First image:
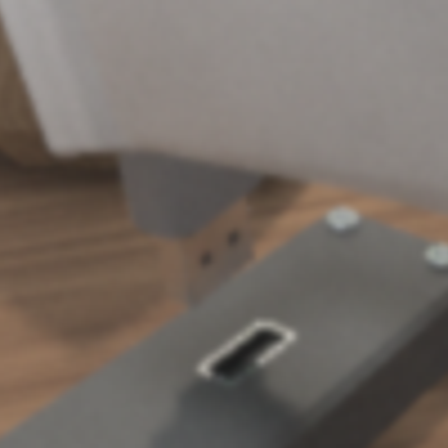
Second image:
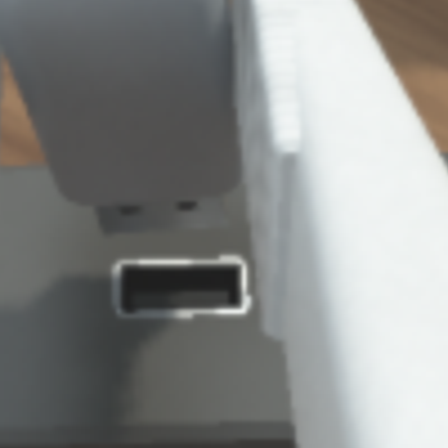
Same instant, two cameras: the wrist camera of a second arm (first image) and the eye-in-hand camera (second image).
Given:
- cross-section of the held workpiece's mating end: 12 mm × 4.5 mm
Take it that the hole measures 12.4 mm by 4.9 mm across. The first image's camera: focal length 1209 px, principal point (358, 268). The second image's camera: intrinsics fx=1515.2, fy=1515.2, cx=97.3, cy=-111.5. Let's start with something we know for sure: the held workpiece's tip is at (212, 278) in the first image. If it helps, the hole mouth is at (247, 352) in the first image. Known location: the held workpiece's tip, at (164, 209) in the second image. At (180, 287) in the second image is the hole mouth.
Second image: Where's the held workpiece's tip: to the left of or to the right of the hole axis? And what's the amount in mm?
left, 1.9 mm
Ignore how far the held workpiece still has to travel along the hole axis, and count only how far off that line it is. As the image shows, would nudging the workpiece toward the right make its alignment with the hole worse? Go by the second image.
No
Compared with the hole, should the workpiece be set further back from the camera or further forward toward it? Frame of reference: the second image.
Further forward
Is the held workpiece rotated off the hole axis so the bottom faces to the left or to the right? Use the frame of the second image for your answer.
right
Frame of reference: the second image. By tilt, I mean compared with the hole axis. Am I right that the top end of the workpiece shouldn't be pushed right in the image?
No
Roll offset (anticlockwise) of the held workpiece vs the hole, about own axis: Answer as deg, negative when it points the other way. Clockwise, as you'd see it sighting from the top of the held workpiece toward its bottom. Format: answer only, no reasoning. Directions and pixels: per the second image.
0
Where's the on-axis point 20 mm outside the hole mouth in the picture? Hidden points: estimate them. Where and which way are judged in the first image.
(240, 219)
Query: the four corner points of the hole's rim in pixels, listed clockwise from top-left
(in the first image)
(201, 368), (263, 323), (291, 335), (231, 382)
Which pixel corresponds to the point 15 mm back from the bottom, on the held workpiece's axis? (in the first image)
(195, 179)
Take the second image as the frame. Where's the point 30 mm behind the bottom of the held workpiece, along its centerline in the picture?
(125, 60)
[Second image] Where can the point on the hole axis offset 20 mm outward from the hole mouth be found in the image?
(185, 207)
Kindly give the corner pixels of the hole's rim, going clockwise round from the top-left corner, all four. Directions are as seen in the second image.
(118, 265), (240, 261), (244, 309), (119, 313)
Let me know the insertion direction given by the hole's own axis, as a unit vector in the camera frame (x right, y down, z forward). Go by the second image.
[0.02, 0.57, 0.82]
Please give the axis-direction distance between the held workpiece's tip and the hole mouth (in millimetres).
10.8 mm
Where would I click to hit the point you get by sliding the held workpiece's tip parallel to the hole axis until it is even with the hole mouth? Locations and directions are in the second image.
(162, 251)
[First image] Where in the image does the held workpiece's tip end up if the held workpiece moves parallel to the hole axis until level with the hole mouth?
(217, 347)
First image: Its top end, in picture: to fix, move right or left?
right
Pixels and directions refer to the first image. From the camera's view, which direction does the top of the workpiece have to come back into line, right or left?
Right
